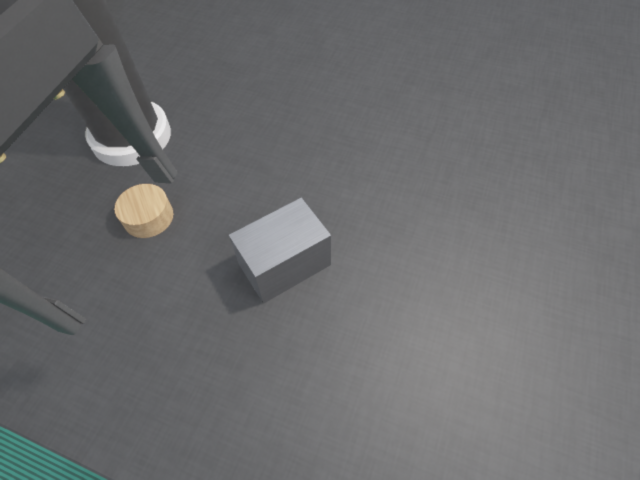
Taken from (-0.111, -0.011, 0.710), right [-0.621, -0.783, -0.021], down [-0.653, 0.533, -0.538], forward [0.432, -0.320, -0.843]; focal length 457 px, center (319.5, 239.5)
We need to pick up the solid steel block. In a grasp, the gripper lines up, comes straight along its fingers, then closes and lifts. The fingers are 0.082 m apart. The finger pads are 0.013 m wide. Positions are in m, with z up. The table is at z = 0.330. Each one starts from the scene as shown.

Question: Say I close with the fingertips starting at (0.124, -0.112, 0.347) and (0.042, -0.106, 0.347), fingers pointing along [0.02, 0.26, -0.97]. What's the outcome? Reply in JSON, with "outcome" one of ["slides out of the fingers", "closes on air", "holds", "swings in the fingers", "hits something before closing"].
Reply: {"outcome": "holds"}

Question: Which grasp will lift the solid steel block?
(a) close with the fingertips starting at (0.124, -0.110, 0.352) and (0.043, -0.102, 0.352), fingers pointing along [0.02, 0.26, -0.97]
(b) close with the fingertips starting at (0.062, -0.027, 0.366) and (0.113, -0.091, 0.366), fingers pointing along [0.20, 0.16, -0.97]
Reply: (a)

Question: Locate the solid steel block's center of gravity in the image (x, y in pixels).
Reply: (282, 250)
